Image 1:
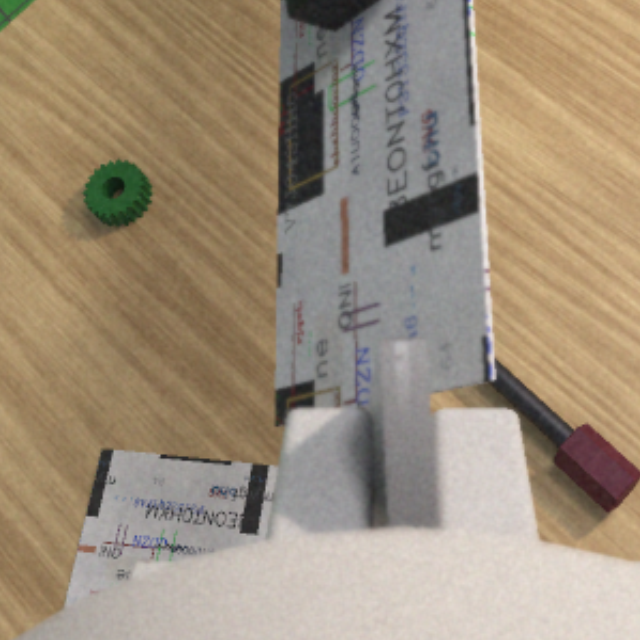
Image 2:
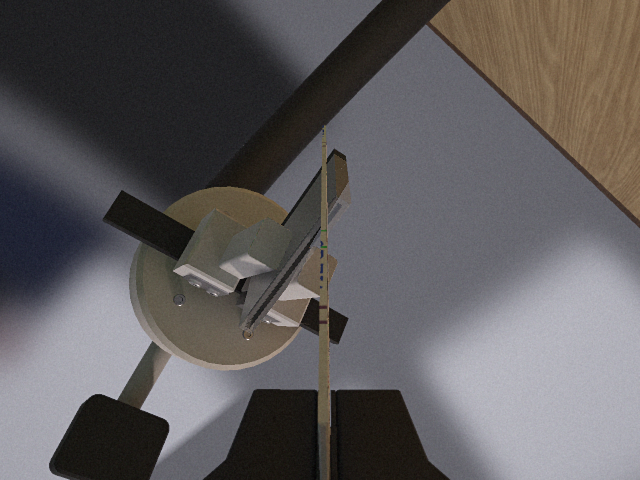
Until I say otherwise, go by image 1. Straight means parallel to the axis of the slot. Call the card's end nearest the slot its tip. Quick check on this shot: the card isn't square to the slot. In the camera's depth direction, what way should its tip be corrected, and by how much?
Toward the camera, 1.9°
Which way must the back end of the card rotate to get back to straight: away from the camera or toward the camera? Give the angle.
Away from the camera, 1.9°
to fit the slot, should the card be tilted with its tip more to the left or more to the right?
right
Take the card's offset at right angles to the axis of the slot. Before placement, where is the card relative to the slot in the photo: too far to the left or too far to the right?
It's too far to the left.
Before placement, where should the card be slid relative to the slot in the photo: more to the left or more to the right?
It should be slid more to the right.
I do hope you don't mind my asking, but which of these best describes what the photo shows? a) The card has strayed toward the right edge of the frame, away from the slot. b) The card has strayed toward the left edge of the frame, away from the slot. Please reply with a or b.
b
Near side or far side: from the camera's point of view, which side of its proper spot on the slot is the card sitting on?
Far side
